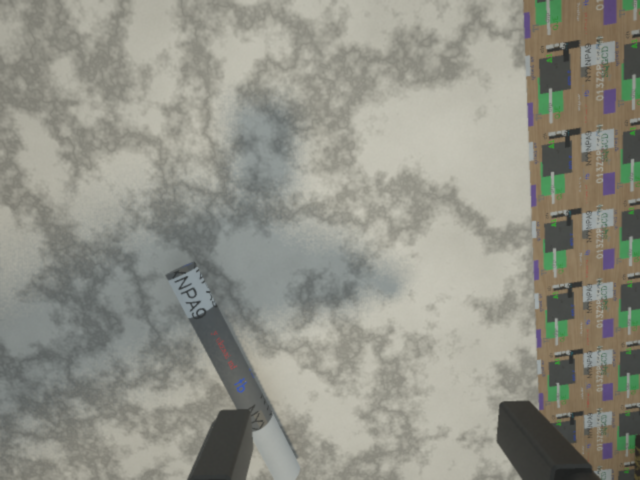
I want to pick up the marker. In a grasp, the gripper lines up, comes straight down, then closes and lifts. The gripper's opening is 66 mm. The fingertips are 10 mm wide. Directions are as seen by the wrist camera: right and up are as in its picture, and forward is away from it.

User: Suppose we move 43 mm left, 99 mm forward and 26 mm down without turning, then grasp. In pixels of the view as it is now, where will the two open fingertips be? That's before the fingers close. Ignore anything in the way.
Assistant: [214, 372] and [327, 368]

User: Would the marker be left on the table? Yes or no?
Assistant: No

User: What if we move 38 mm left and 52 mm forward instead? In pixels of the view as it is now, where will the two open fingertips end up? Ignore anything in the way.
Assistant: [189, 358] and [341, 353]

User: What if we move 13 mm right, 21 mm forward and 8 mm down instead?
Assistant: [305, 414] and [501, 408]

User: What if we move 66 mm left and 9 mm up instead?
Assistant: [8, 397] and [251, 390]

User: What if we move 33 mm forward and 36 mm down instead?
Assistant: [271, 472] and [447, 467]
